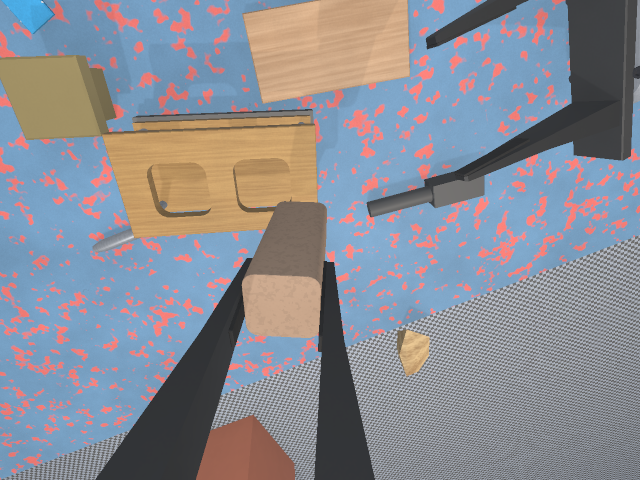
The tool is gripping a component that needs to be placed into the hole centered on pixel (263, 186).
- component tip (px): [301, 225]
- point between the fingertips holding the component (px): [290, 266]
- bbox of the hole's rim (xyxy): [231, 157, 292, 213]
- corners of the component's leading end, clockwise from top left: [275, 200], [327, 202], [325, 248], [277, 246]
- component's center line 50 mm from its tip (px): [287, 284]
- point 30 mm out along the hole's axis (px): [259, 207]
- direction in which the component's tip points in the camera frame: [0.05, -0.45, 0.89]
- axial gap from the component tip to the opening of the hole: 25.1 mm
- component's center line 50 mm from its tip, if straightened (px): [308, 284]
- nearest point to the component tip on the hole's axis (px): [260, 203]
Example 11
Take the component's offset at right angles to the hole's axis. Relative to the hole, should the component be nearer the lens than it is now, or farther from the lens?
Nearer
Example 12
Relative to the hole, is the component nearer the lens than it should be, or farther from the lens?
Farther
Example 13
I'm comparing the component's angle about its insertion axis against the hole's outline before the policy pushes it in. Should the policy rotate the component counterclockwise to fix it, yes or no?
Yes.
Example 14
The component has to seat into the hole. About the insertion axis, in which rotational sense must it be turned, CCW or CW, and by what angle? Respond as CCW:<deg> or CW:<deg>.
CCW:3
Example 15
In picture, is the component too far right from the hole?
Yes
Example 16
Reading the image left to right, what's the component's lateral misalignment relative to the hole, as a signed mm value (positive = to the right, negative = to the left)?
+19.4 mm
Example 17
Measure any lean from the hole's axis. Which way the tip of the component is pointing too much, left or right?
It points too much to the right.
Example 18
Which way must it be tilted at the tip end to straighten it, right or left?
left
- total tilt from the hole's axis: 8°
